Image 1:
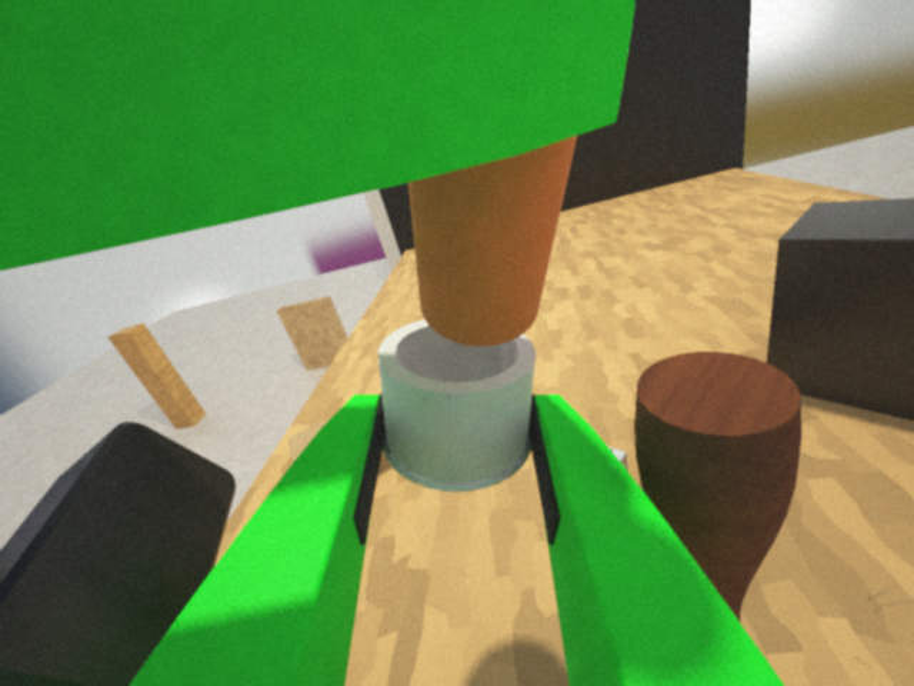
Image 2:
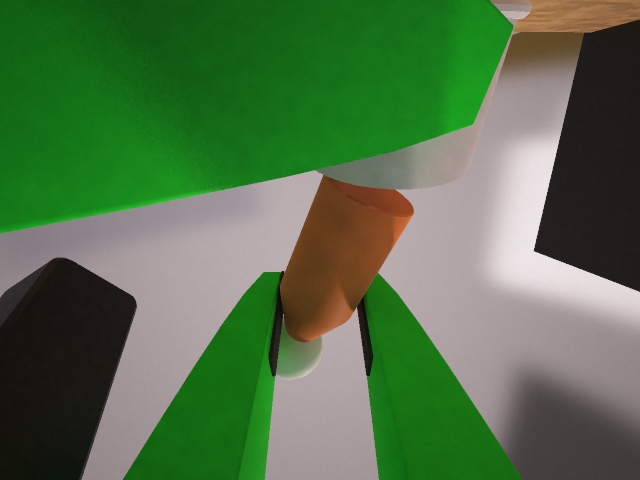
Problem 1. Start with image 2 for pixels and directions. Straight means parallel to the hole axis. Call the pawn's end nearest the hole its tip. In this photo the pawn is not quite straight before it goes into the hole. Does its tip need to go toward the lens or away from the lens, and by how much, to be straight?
Toward the lens, 10°

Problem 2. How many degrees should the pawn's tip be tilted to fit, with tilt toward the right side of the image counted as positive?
-19°

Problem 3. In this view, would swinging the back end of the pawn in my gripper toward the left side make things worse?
Yes

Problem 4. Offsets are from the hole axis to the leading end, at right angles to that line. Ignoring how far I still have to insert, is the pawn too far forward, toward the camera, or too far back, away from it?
It's too far back.

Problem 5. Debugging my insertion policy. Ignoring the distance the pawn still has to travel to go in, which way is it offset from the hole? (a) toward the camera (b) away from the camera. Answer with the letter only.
b

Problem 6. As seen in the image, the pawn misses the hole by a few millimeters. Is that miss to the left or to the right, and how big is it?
To the left, 2.2 mm

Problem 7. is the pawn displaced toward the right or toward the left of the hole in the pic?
toward the left
